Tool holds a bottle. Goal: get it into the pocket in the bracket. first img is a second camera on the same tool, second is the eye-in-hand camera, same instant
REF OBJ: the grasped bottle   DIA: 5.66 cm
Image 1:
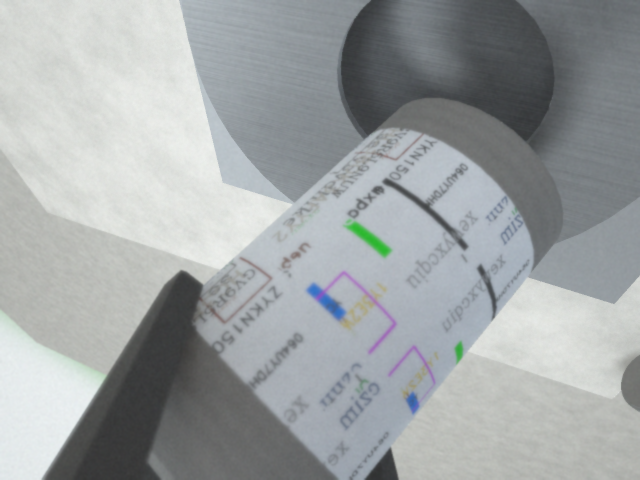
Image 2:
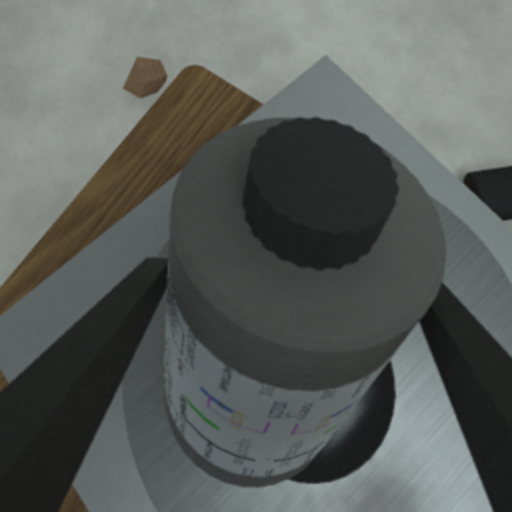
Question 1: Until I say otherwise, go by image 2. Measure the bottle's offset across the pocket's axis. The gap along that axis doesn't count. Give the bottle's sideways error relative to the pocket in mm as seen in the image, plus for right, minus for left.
-21.5 mm
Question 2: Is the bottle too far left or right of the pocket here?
left
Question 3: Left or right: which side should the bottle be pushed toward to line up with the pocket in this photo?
right
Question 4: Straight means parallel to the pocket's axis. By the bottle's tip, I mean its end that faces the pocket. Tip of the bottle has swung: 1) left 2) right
1
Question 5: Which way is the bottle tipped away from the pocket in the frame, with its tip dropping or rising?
dropping
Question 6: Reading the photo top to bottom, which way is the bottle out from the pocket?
Toward the bottom
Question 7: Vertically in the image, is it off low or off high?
Low
